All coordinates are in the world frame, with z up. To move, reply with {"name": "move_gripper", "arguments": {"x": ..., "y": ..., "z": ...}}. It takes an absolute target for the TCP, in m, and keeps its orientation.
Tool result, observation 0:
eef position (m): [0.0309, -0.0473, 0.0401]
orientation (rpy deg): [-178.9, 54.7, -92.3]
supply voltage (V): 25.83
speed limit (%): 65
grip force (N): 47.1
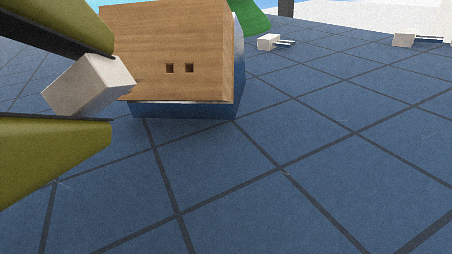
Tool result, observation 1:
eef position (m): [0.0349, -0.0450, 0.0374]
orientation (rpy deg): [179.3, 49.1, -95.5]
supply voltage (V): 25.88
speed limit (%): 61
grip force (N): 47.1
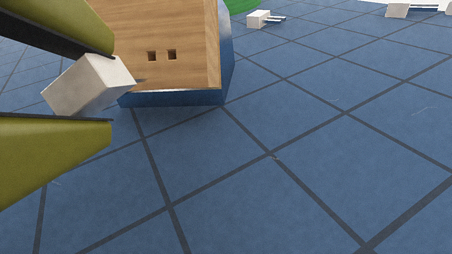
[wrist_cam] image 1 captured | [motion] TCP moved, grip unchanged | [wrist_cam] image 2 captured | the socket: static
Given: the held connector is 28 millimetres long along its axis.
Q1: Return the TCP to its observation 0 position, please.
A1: {"name": "move_gripper", "arguments": {"x": 0.0309, "y": -0.0473, "z": 0.0401}}
